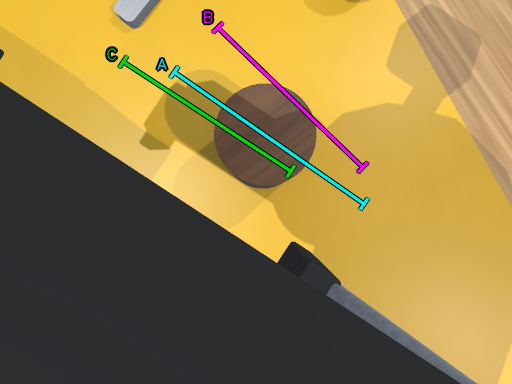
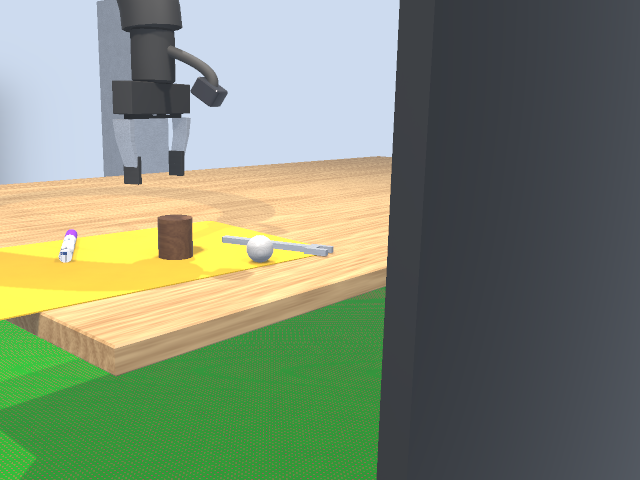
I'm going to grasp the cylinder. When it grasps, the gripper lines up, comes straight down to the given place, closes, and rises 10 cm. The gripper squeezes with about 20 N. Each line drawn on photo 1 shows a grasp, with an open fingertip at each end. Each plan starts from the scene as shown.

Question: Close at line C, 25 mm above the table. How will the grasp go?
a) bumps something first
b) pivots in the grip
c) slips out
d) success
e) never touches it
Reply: a

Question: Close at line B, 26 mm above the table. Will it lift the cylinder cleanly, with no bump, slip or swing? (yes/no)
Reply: no
